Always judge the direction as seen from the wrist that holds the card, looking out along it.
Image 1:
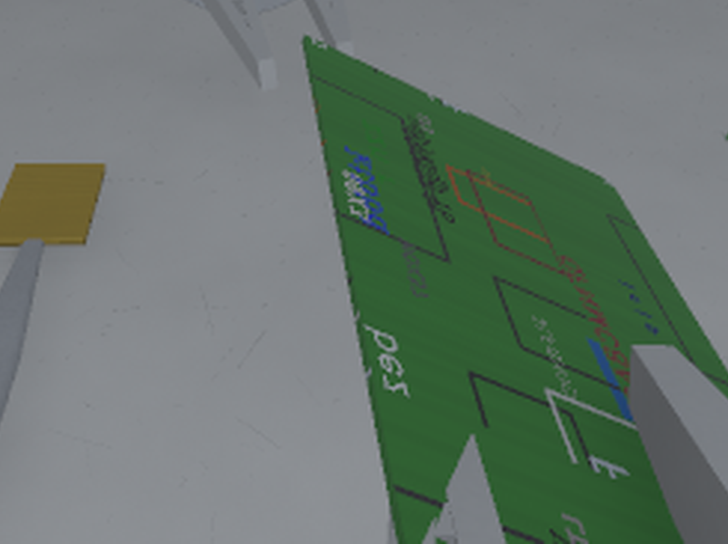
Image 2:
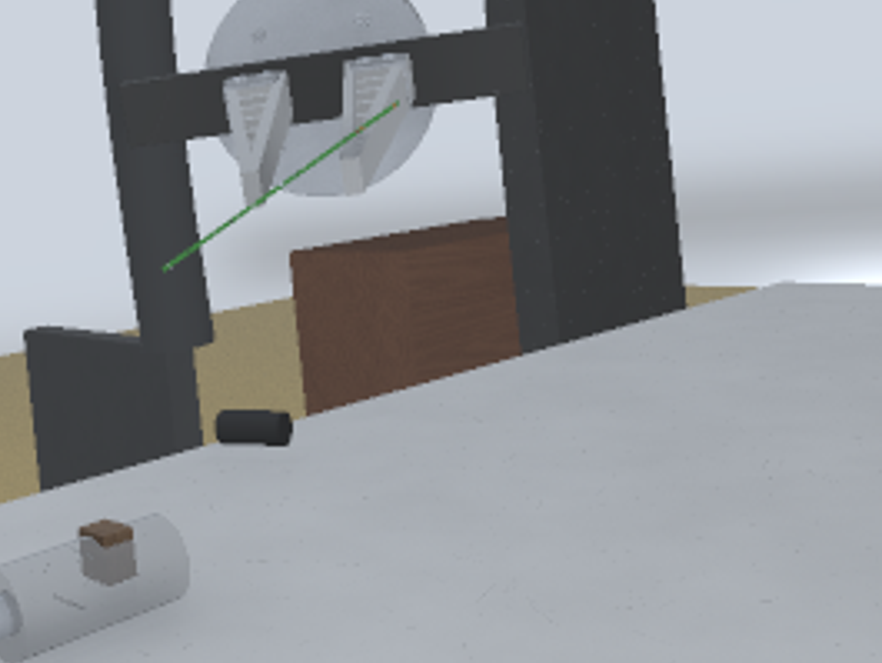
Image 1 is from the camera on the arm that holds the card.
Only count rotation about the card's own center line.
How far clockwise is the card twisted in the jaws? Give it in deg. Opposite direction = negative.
28
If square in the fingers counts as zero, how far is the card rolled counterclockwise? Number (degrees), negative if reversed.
-28
